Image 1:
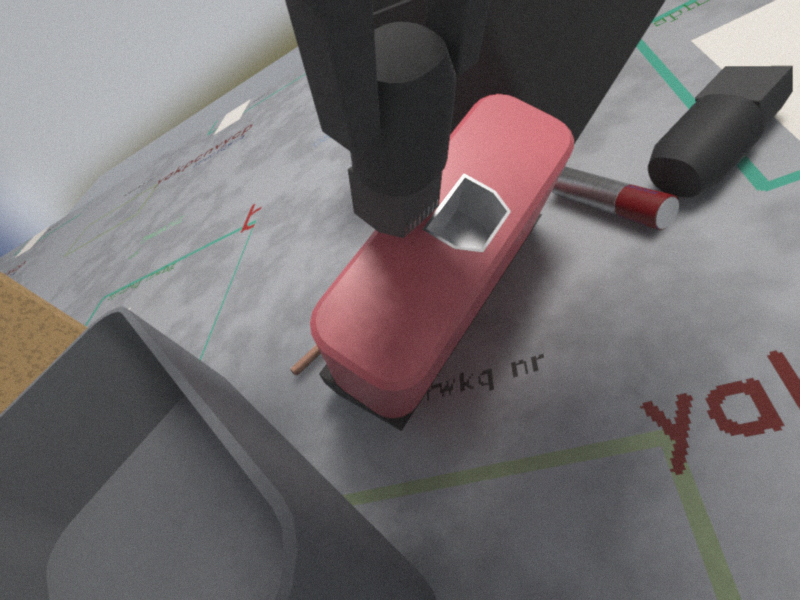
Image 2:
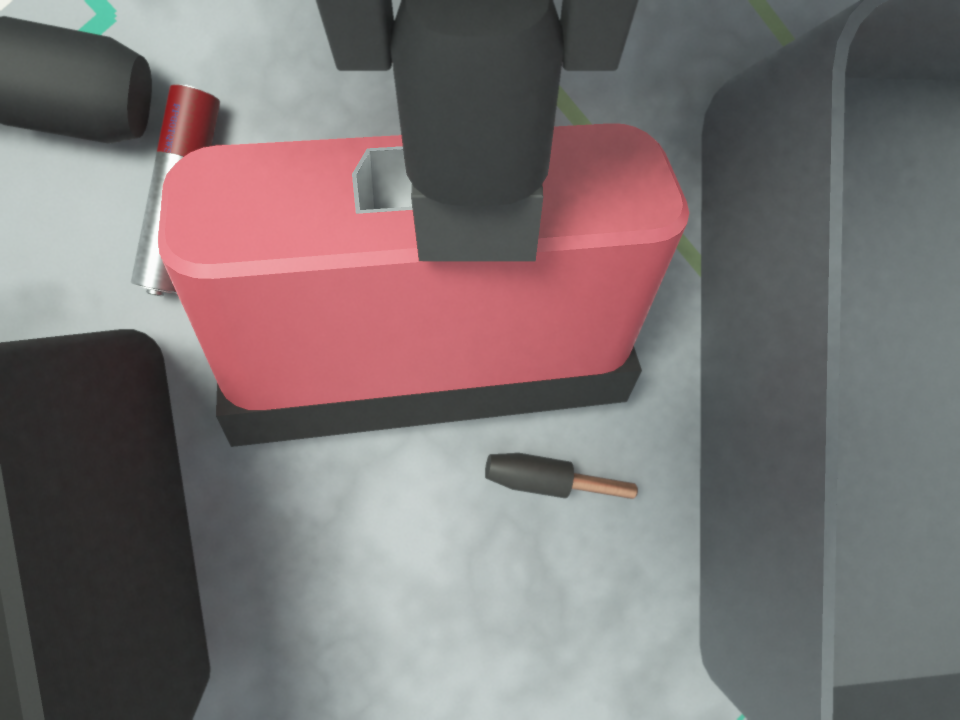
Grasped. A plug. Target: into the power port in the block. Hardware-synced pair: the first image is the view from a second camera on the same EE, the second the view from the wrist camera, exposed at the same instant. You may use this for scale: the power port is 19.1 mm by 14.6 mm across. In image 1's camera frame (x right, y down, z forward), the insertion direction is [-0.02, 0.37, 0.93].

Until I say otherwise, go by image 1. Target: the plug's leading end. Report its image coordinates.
(400, 207)

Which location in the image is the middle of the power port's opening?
(470, 216)

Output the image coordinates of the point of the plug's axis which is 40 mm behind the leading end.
(399, 65)

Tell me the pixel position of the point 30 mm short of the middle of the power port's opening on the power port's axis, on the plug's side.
(492, 136)

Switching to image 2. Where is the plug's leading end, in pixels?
(477, 226)

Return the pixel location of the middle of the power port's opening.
(411, 176)

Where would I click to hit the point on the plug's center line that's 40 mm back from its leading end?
(477, 14)

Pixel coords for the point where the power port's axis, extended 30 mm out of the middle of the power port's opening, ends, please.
(408, 20)

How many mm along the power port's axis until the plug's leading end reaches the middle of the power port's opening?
2 mm

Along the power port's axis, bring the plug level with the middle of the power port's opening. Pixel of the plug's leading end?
(476, 237)

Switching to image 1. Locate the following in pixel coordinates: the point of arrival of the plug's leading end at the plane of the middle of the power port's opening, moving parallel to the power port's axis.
(400, 212)

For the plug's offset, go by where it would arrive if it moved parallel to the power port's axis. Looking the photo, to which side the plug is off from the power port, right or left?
Left

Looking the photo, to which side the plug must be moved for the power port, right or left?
Right

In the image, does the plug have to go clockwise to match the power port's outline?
No.

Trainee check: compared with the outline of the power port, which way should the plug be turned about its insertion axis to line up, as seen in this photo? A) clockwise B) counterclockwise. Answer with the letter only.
B

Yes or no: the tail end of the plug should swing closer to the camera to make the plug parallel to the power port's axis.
yes
